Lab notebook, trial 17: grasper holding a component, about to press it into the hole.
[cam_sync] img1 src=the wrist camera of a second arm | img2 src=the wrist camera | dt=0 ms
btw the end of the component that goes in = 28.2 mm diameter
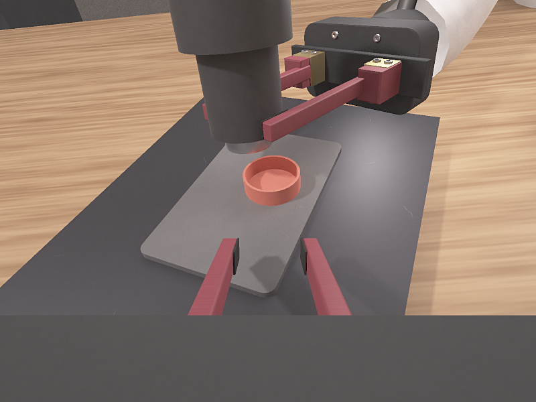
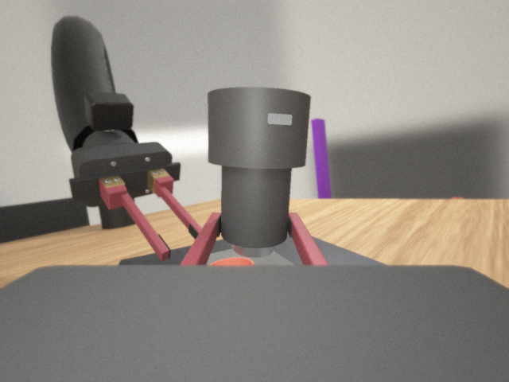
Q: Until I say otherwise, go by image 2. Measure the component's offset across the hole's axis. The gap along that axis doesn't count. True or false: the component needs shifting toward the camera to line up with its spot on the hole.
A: False
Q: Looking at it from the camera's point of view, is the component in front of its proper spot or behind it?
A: front
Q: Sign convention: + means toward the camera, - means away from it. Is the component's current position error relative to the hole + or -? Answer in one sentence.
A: The error is +.
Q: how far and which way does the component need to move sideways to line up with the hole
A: 17.6 mm left
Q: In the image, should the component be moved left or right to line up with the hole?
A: Left
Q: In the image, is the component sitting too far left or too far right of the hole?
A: Right
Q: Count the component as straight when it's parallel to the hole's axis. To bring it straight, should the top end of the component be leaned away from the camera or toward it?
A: Lean it 8 degrees away from the camera.
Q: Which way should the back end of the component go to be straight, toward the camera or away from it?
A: Away from the camera, by 8°.
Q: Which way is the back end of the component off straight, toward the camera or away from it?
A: Toward the camera, by 8°.
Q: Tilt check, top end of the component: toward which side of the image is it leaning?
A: Right
